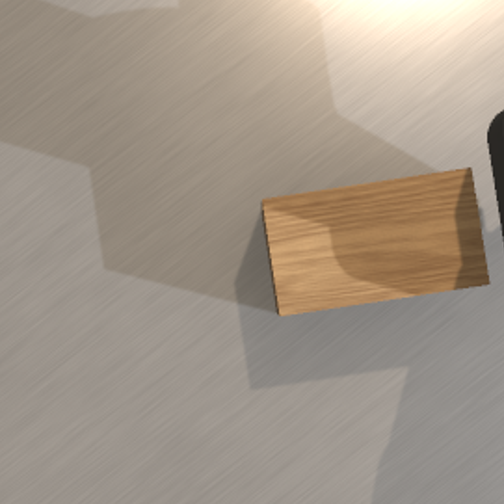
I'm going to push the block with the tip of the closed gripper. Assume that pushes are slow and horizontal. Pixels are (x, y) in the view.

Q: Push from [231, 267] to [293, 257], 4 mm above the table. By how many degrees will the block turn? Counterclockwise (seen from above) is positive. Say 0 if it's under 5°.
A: 0
